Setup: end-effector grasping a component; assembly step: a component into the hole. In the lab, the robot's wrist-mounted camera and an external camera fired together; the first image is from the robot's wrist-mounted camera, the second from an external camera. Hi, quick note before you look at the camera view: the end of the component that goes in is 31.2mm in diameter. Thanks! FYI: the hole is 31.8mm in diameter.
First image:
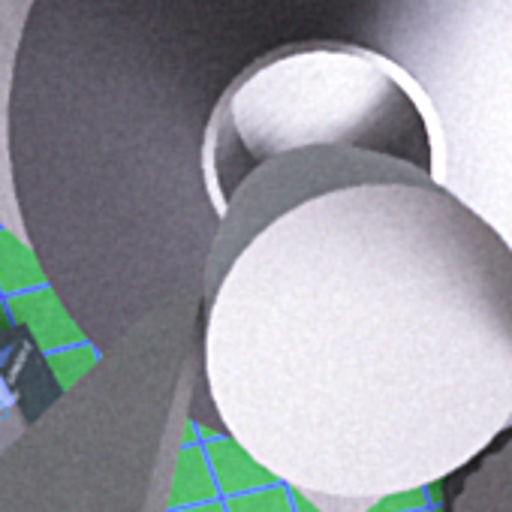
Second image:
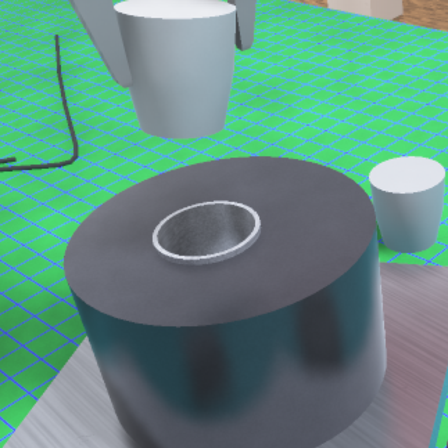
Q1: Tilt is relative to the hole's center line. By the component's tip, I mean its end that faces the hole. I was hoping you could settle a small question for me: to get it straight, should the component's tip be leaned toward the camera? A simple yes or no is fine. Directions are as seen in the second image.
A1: No
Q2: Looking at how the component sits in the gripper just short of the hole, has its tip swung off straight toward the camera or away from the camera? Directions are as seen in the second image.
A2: Its tip has swung 6° toward the camera.
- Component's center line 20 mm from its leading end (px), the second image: (178, 56)
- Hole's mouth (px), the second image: (206, 228)
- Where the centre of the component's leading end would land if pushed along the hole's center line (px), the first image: (325, 154)
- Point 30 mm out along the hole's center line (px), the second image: (186, 143)
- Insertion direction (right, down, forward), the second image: [0.10, 0.78, 0.62]
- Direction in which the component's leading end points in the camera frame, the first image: [-0.18, -0.33, 0.92]
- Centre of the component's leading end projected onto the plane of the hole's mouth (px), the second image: (205, 227)
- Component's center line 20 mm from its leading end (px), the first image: (350, 299)
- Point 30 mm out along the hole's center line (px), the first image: (319, 235)
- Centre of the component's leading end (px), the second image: (182, 125)
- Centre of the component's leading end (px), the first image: (320, 242)
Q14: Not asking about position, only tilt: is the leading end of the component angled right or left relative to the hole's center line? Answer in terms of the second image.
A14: Left
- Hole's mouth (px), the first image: (324, 161)
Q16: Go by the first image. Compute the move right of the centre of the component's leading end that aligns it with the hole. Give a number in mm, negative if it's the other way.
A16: -0.2
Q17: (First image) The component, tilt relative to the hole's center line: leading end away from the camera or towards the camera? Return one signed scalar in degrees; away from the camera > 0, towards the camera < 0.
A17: 3
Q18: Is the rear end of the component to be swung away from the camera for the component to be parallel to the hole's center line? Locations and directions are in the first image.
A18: Yes
